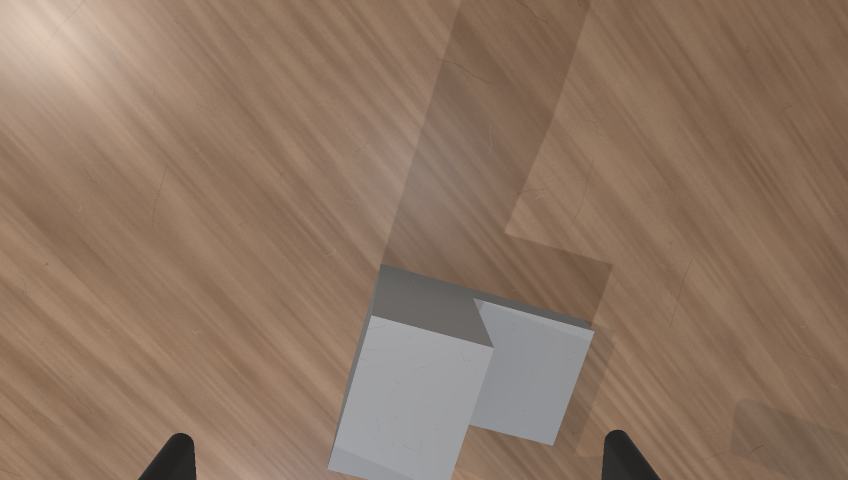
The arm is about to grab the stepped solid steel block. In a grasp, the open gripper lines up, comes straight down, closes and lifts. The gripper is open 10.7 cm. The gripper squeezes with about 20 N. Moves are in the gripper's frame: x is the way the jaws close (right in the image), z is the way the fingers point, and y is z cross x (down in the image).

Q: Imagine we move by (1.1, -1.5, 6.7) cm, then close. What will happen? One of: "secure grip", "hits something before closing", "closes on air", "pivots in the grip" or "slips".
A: pivots in the grip
